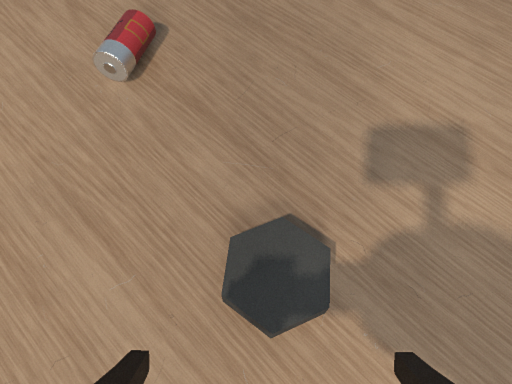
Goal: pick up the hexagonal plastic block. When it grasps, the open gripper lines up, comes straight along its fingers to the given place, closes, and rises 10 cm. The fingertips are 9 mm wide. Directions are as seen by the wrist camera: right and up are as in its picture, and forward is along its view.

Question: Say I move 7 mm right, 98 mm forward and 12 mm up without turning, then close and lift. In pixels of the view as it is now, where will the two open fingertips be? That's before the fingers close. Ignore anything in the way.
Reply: (202, 275) and (350, 276)

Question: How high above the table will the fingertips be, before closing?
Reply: 11 mm

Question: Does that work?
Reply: Yes.

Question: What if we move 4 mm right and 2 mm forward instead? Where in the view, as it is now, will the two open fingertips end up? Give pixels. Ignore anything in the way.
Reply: (160, 357) and (401, 359)

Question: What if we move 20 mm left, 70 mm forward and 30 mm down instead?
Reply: (149, 357) and (315, 358)

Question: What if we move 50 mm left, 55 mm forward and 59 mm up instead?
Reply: (84, 204) and (264, 207)

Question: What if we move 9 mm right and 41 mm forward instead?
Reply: (189, 323) and (381, 325)
